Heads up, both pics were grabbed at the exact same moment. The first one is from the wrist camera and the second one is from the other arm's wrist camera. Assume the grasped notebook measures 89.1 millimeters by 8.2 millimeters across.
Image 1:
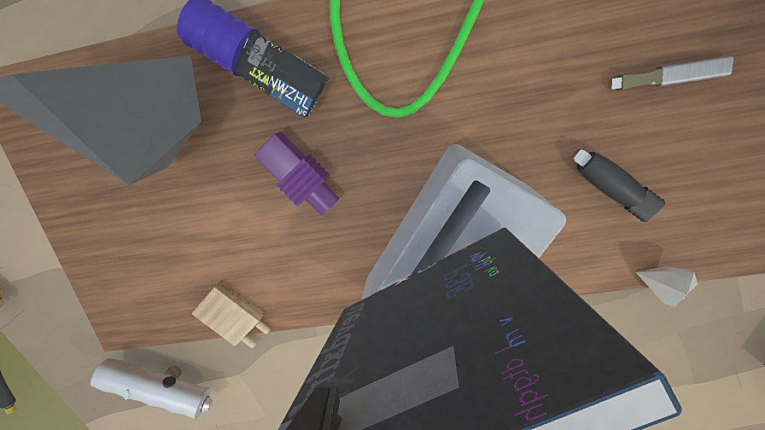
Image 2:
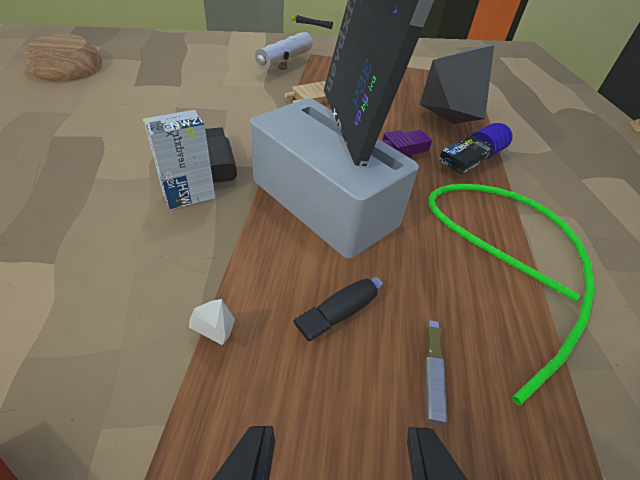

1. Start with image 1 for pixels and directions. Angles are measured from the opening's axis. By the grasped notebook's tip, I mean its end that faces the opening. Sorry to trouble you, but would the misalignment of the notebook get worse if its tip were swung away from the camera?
Yes
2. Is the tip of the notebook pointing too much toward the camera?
No
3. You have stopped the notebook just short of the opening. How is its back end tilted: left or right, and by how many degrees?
Left, 1.6°
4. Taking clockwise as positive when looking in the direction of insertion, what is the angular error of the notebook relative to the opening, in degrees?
30.0°
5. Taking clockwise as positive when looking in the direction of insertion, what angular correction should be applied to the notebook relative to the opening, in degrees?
-30.0°
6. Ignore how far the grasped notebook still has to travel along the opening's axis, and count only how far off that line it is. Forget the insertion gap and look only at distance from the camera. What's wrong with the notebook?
Too far from the camera.
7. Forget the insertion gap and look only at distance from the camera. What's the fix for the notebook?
Move it toward the camera.
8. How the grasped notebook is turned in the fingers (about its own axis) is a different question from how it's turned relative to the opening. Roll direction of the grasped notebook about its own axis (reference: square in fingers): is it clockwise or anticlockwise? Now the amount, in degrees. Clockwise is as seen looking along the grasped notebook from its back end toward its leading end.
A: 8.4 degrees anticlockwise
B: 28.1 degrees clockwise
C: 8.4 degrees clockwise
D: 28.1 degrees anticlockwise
D
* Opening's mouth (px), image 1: (430, 261)
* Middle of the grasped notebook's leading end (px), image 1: (424, 277)
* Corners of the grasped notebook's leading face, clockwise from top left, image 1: (342, 309), (505, 226), (513, 241), (350, 323)
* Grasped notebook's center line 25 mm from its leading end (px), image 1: (423, 296)
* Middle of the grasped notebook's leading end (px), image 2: (342, 124)
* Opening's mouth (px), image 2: (348, 135)
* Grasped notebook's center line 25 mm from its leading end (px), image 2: (354, 90)
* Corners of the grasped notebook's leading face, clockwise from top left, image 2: (323, 90), (333, 91), (366, 166), (354, 165)
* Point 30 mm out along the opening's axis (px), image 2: (355, 93)
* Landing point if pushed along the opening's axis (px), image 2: (341, 131)
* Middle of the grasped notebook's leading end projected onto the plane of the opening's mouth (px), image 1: (424, 272)
